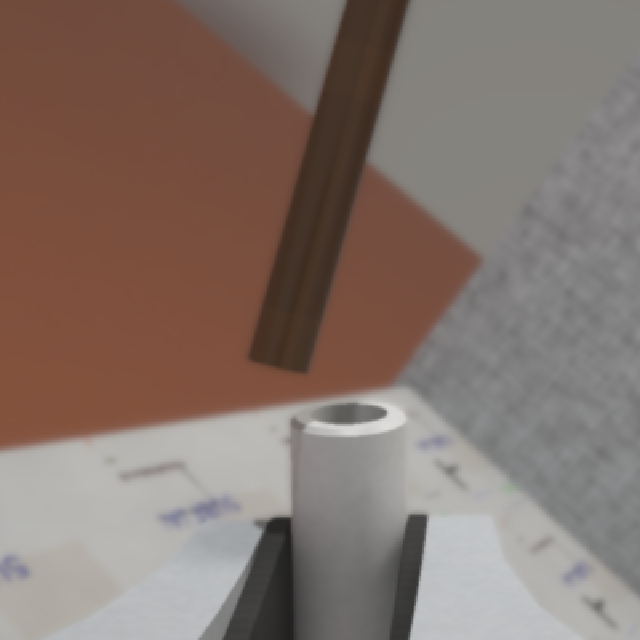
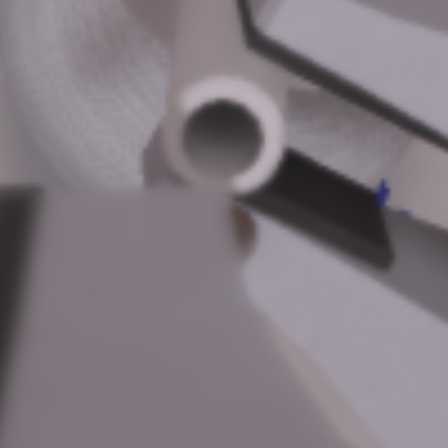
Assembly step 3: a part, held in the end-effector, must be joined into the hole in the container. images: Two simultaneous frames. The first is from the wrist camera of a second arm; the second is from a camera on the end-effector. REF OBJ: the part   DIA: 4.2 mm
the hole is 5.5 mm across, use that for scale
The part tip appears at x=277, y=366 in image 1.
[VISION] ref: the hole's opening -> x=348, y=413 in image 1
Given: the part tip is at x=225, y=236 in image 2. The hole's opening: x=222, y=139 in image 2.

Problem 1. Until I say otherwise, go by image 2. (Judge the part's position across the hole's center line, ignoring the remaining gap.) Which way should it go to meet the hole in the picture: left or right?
Left
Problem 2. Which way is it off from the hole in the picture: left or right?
Right
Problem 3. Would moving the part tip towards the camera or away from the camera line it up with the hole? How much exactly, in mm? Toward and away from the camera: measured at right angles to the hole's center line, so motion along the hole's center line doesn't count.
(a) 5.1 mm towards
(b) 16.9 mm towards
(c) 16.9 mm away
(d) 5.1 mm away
a
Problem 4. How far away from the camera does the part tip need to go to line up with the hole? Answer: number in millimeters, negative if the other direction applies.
-5.1
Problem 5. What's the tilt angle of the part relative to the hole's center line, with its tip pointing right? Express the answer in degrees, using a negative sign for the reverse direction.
4
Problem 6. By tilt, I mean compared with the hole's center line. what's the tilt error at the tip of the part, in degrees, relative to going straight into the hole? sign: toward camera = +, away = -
-18°
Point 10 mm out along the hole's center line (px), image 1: x=347, y=273
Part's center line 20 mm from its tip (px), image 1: x=355, y=82
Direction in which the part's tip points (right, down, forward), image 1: [-0.25, 0.97, -0.06]
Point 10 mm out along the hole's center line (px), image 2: x=217, y=188
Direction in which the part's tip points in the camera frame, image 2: [0.01, 0.20, 0.98]
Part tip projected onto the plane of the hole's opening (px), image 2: x=227, y=214
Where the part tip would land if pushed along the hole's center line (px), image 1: x=279, y=425
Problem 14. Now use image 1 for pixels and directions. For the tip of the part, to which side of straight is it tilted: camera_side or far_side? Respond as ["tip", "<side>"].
["tip", "camera_side"]
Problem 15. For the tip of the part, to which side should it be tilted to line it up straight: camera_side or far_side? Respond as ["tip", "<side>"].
["tip", "far_side"]
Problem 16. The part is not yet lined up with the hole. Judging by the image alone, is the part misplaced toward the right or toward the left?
Toward the left
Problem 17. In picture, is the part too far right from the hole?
No
